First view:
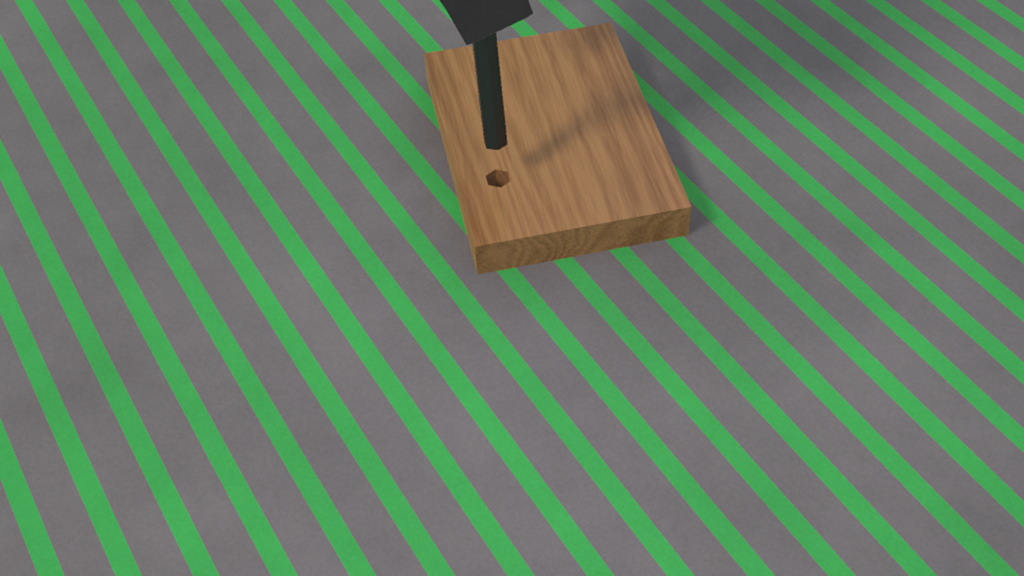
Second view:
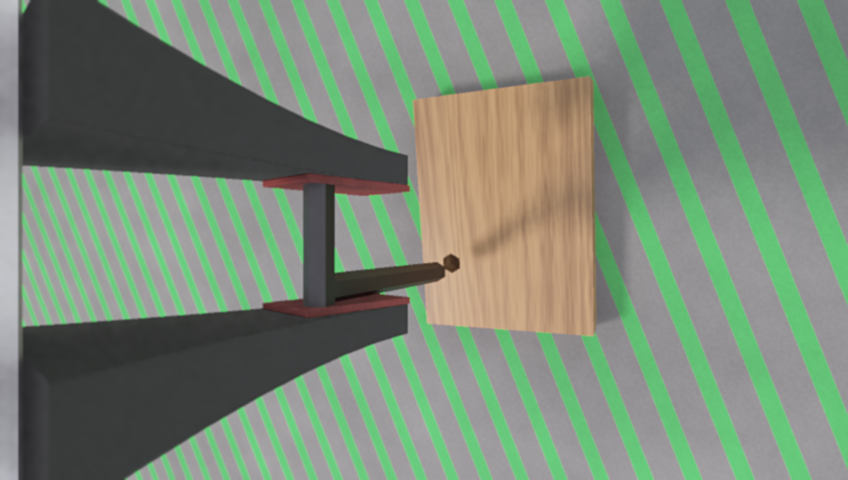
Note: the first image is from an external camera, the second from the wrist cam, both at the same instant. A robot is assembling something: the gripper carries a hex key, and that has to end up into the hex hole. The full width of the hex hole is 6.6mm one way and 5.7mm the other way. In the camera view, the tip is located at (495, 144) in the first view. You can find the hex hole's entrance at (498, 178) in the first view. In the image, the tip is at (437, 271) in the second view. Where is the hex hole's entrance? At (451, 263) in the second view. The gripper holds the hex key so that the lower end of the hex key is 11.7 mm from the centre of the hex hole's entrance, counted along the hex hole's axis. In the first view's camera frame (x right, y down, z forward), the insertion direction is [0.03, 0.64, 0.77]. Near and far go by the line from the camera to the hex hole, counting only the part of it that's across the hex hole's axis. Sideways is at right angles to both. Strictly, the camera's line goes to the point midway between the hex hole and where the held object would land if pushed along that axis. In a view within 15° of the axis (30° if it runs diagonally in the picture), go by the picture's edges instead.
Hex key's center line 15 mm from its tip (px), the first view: (490, 90)
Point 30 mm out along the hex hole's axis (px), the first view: (492, 84)
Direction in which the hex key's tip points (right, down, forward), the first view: [0.08, 0.74, 0.67]
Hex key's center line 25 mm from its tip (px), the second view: (398, 277)
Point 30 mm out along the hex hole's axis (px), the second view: (411, 285)
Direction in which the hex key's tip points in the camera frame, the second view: [0.42, 0.00, 0.91]
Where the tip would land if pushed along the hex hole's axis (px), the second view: (451, 264)
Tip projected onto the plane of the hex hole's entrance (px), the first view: (498, 179)

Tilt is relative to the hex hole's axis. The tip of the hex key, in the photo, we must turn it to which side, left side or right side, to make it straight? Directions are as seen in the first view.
left

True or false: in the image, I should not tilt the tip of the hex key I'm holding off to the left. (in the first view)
False

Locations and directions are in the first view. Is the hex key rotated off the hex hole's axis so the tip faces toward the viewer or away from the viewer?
Toward

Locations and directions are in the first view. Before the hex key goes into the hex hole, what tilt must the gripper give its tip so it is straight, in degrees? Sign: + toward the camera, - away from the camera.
-8.6°

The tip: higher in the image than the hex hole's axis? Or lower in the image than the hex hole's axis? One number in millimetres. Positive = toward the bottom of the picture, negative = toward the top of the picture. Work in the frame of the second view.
0.2
